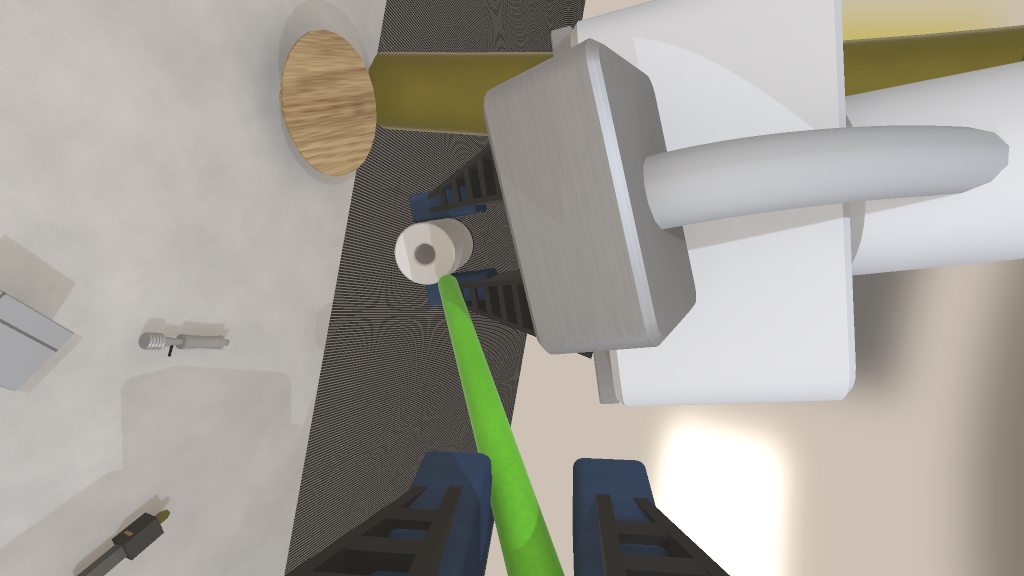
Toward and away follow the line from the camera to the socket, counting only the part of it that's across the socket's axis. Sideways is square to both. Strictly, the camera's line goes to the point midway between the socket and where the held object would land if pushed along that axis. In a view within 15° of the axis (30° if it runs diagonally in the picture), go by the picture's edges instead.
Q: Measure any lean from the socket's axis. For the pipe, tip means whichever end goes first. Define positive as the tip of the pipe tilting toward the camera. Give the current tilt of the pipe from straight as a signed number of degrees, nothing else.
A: -13
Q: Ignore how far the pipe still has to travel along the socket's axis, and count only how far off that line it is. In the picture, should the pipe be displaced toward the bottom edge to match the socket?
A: No
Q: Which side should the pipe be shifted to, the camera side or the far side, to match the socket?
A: The far side, 2.0 mm.
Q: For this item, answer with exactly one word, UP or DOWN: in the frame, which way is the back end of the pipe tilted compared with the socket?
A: DOWN
